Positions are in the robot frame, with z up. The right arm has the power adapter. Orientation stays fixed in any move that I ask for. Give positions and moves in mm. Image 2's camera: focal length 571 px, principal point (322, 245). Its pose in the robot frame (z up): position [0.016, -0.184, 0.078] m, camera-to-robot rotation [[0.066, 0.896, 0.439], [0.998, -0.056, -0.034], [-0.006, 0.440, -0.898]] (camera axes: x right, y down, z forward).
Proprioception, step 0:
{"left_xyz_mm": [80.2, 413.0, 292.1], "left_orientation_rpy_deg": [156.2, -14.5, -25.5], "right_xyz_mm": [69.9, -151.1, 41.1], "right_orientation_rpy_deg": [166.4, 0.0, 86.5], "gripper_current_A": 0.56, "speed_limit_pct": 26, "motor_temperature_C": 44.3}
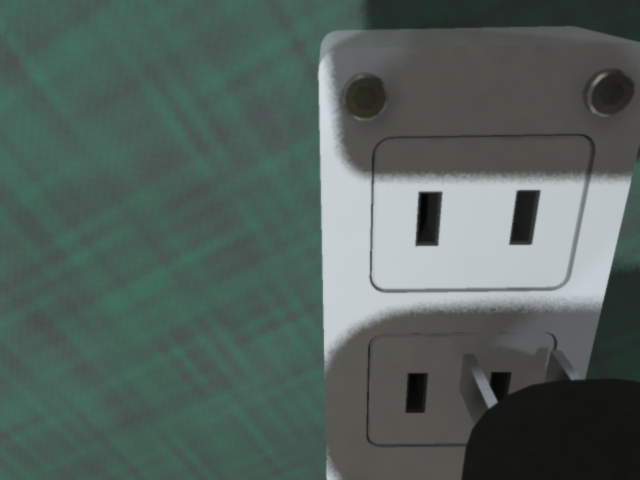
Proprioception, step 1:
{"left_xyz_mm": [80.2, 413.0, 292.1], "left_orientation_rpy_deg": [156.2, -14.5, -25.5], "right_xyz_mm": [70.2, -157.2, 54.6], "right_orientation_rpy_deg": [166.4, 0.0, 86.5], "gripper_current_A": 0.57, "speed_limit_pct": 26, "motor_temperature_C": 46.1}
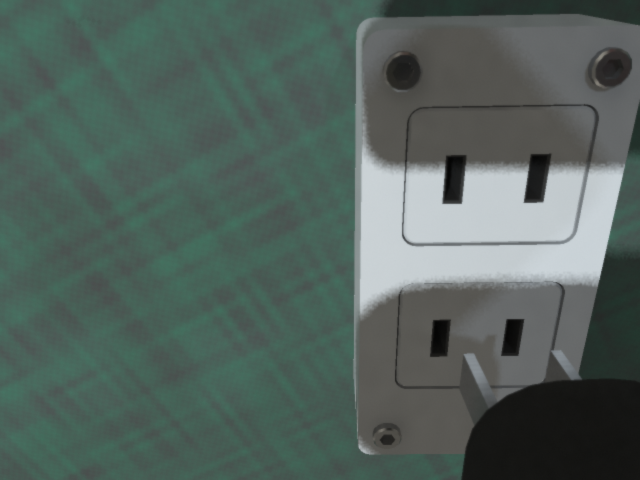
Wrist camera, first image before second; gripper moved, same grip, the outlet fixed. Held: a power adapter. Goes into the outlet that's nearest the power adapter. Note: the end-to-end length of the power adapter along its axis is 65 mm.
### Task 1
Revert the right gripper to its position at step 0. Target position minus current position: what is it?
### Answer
[-0.3, 6.1, -13.5]
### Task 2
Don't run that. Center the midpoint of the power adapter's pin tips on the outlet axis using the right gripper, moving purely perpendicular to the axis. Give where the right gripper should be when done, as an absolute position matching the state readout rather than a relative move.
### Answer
[76.3, -157.8, 54.6]
